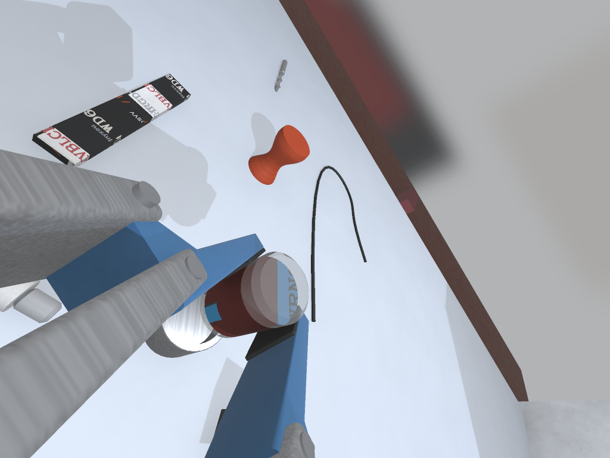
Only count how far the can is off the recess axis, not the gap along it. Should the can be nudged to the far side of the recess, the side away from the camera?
Yes
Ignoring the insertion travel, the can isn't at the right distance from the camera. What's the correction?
Move it farther from the camera.
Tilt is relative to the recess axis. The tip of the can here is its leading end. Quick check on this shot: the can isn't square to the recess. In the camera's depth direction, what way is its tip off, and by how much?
Away from the camera, 3°
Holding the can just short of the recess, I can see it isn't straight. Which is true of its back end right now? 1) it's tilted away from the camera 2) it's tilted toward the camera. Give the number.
2
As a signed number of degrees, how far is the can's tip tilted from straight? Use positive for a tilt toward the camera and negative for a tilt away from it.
-3°
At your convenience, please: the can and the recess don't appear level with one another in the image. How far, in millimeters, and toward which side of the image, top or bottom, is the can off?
Toward the bottom, 3 mm
